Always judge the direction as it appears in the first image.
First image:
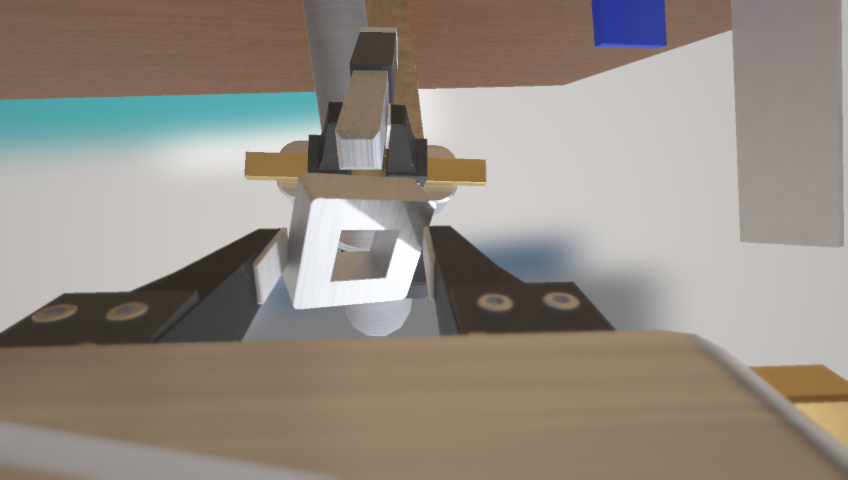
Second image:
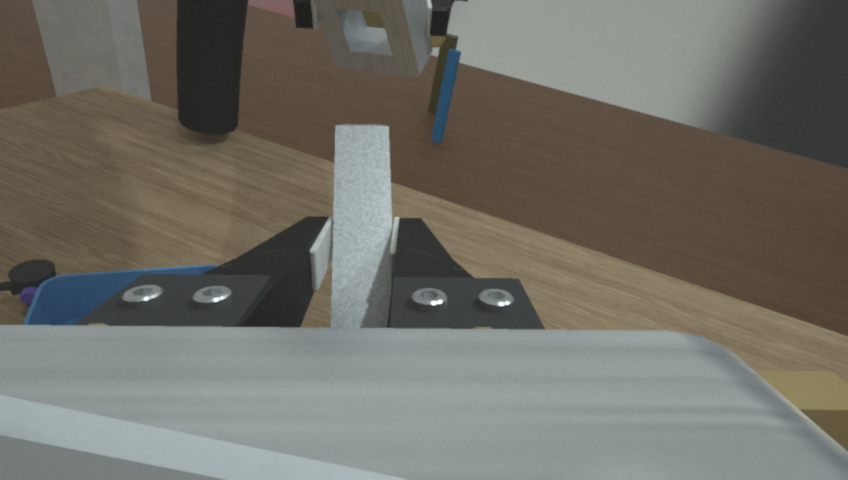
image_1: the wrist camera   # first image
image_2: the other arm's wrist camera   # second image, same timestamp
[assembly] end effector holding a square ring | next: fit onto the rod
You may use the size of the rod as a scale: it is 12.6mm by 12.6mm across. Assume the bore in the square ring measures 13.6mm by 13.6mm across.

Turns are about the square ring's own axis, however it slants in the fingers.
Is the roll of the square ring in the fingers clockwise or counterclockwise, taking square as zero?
clockwise
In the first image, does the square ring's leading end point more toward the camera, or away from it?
away
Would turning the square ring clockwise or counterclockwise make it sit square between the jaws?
counterclockwise
